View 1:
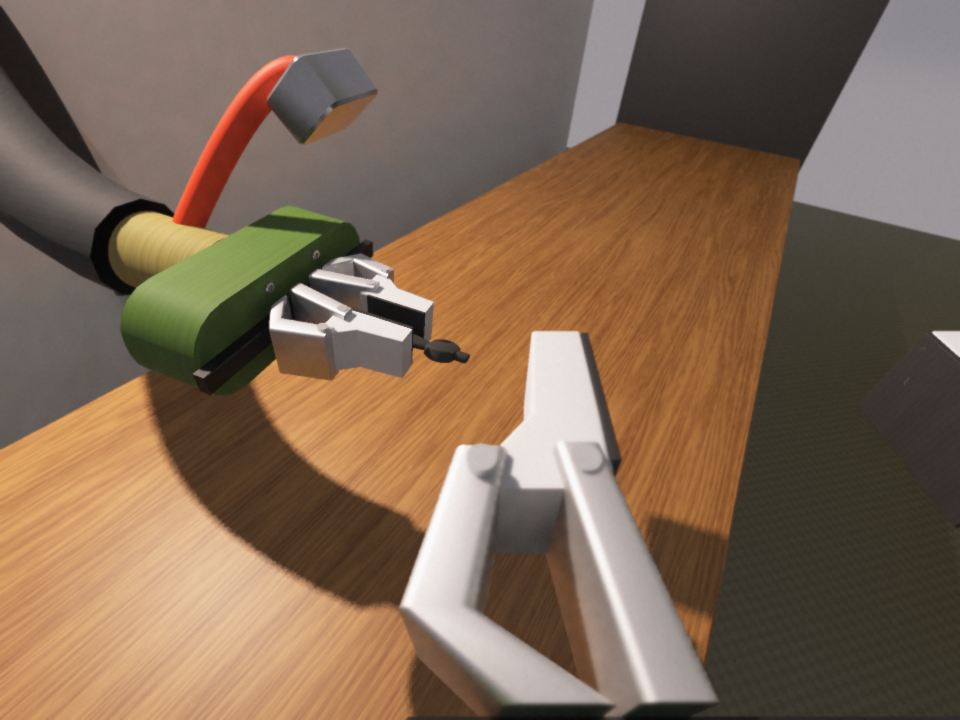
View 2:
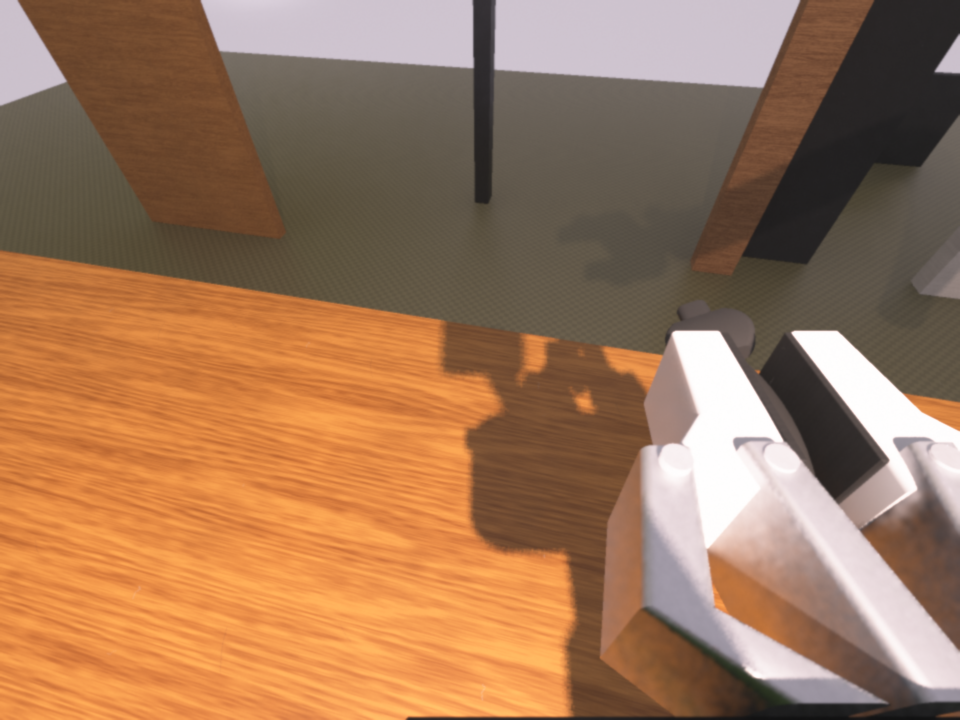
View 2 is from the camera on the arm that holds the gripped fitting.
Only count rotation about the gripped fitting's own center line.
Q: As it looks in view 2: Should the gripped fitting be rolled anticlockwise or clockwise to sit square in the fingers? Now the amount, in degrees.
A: 25° clockwise
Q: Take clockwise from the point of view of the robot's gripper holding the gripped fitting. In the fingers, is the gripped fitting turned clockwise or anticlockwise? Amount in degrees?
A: 25° anticlockwise
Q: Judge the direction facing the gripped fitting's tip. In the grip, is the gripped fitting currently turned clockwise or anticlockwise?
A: Clockwise
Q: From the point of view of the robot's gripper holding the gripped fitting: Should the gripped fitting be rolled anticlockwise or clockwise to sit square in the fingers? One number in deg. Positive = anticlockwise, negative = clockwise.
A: -25
